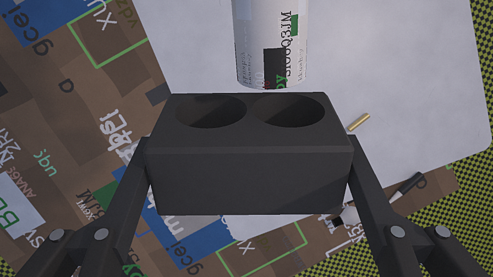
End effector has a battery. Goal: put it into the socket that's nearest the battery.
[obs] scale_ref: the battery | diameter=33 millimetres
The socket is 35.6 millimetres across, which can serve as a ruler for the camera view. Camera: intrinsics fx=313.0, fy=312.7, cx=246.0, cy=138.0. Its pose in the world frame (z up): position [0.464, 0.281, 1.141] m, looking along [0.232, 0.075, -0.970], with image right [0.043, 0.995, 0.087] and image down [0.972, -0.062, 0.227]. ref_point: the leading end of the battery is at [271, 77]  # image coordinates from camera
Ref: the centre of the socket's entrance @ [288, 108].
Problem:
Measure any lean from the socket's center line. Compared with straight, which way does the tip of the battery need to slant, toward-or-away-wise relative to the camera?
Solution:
Away from the camera
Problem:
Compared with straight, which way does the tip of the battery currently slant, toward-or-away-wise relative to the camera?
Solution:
Toward the camera
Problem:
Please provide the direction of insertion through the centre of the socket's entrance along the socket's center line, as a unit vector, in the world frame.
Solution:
[0.94, 0.00, -0.34]
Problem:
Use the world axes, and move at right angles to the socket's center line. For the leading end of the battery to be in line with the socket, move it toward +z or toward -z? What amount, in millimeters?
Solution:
7.1 mm +z
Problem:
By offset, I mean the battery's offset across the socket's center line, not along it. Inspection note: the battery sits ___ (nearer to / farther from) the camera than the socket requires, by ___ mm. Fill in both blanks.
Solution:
Farther from, 5.8 mm
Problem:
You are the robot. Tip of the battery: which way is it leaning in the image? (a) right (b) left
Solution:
a
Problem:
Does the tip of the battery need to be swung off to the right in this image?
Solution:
No.
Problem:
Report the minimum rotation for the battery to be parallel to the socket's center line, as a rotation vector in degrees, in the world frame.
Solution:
[-1, 4, -2]
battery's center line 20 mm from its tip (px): [270, 35]
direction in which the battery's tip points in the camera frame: [0.06, 0.87, 0.49]
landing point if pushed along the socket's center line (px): [270, 102]
